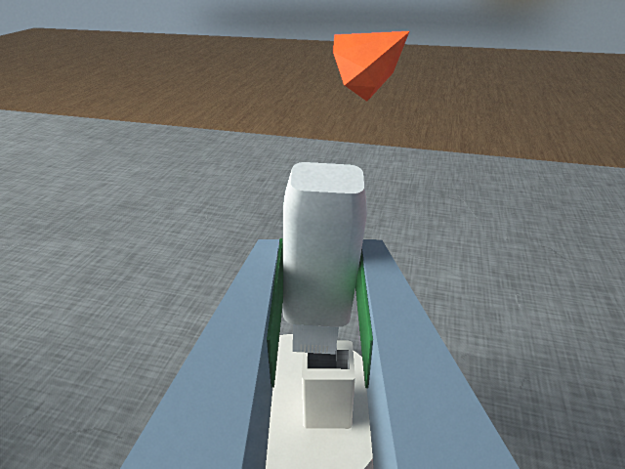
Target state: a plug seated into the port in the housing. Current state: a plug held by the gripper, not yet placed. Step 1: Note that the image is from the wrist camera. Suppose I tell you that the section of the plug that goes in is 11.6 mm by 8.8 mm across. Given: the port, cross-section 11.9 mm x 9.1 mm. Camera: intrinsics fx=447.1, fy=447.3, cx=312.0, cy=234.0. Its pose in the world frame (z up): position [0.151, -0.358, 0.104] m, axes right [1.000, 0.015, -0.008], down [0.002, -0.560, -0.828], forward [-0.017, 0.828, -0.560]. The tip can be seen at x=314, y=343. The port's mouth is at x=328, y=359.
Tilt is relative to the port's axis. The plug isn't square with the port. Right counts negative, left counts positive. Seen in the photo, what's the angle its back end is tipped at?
-3°
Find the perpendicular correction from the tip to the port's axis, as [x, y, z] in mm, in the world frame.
[3.9, -0.1, 0.0]
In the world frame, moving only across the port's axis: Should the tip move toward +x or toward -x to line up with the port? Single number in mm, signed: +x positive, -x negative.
+3.9
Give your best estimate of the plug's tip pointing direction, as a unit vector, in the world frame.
[-0.05, 0.13, -0.99]
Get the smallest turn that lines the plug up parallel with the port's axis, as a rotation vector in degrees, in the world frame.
[-7, -3, 0]
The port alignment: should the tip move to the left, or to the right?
Right
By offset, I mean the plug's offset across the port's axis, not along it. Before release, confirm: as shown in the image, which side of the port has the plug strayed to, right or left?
Left
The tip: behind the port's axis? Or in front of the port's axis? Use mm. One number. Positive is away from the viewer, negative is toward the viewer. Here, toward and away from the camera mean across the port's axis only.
+0.1
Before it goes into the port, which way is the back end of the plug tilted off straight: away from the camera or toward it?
The back end is tilted 7° toward the camera.
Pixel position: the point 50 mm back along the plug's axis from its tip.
x=325, y=197
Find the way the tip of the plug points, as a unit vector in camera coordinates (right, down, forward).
[-0.04, 0.75, 0.66]
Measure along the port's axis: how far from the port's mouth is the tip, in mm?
6.4 mm
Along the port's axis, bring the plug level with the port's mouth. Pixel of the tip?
x=314, y=358
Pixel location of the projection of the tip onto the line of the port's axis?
x=328, y=343
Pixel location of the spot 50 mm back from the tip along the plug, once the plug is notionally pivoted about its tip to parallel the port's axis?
x=312, y=181
